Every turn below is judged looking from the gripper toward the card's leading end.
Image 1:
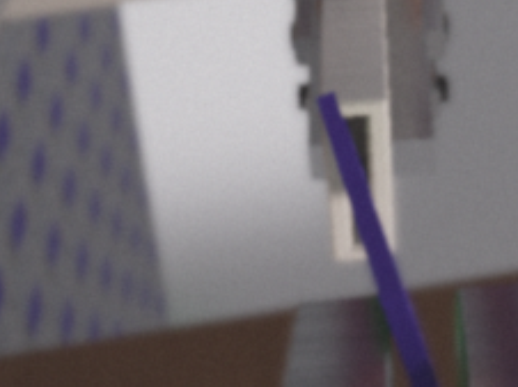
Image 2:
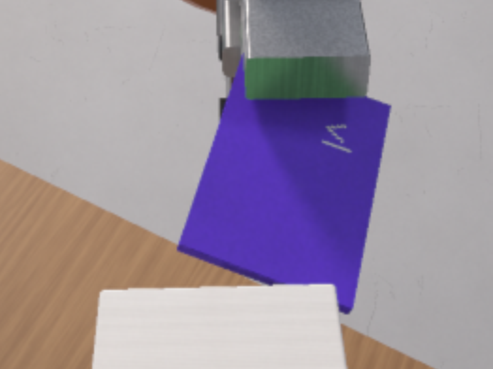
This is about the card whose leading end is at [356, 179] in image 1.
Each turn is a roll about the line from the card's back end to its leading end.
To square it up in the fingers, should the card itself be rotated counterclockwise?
no
